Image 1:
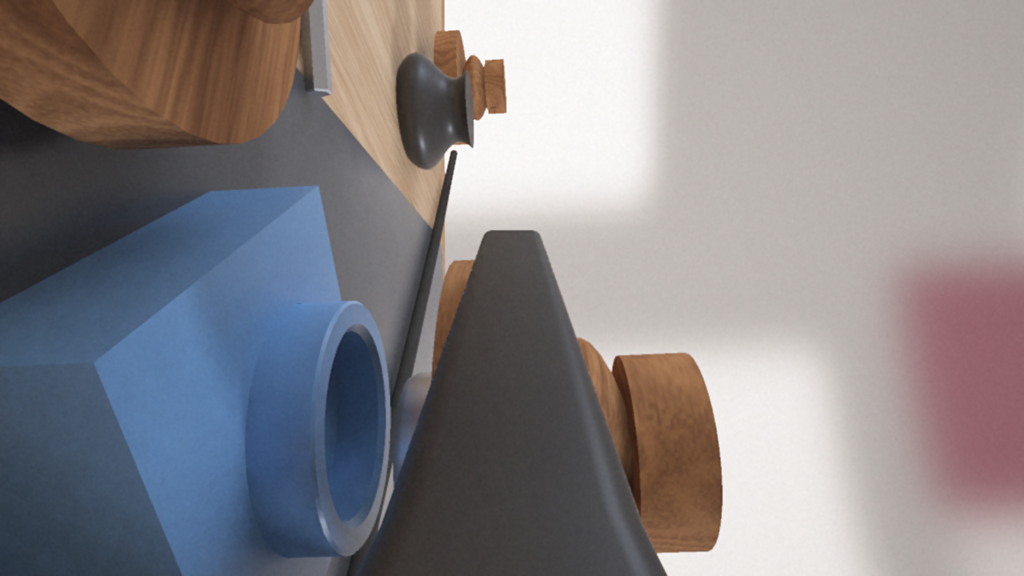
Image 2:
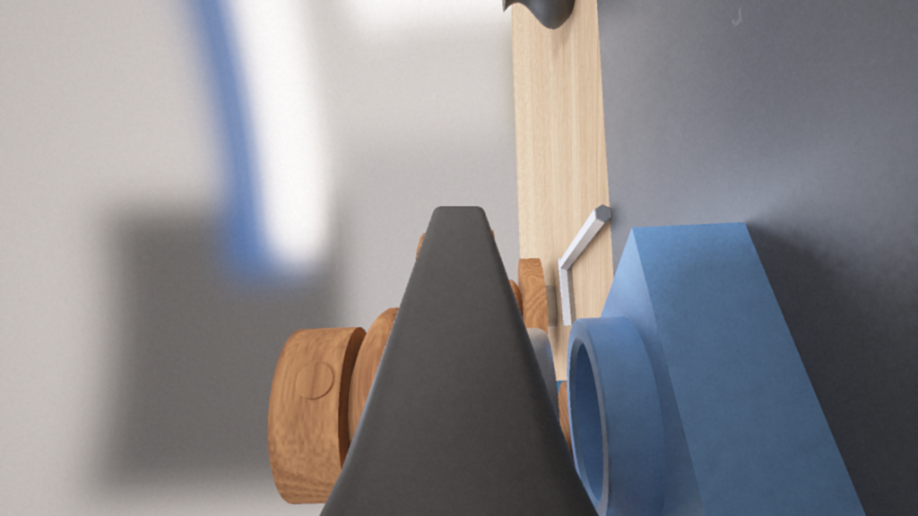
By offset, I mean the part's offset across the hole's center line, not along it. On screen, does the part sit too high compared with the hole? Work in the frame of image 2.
Yes
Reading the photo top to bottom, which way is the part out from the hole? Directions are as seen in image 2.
Toward the top
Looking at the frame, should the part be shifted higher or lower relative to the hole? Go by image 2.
Lower
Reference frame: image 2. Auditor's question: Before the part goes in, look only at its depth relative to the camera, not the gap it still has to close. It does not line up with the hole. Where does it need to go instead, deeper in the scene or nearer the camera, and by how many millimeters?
Deeper in the scene, 6.7 mm
